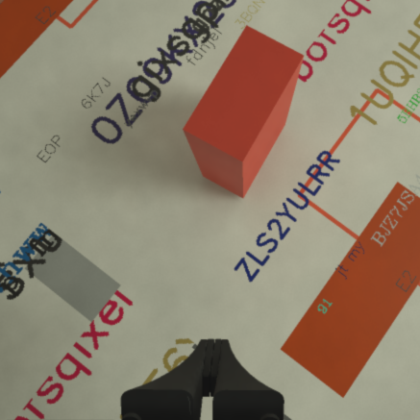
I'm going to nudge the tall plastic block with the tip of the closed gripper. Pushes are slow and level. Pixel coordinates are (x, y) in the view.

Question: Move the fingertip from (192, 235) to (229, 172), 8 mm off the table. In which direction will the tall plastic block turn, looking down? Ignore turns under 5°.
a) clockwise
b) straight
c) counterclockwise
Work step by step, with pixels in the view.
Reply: In the view, it goes mostly up.
The center of mass is at (244, 126). Projected to the push's height, it's at (244, 146).
The push's line passes through the center of mass.
Pushing up, through the center of mass, slides it with almost no turn.
Answer: b
